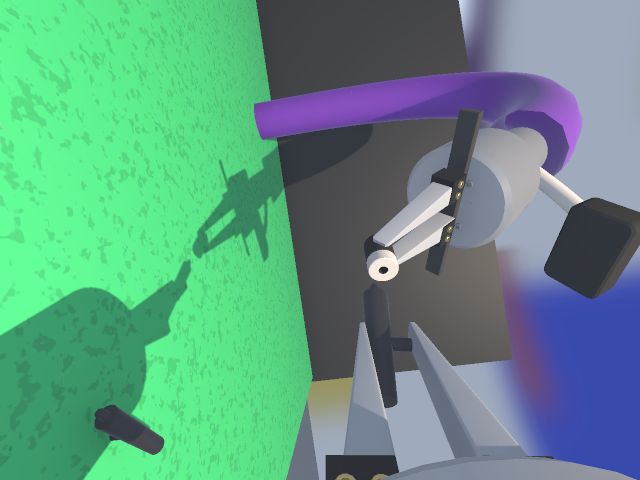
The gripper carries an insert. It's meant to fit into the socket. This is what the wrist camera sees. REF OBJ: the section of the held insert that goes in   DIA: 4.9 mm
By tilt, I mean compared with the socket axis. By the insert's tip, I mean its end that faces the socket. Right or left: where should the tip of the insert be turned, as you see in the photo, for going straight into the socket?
left
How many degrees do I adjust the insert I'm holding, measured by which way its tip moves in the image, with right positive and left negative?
-4.5°
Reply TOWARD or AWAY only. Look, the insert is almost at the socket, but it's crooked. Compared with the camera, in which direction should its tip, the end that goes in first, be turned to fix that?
AWAY
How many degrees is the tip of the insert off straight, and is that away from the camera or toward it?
3.7°, toward the camera
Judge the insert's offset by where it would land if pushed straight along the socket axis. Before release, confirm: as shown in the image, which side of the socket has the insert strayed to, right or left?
Left
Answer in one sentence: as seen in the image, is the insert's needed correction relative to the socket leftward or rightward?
Its needed correction is rightward.
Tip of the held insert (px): [374, 286]
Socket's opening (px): [383, 270]
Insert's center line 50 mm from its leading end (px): [381, 379]
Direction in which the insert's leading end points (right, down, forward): [0.07, -0.64, 0.77]
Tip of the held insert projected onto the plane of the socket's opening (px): [371, 270]
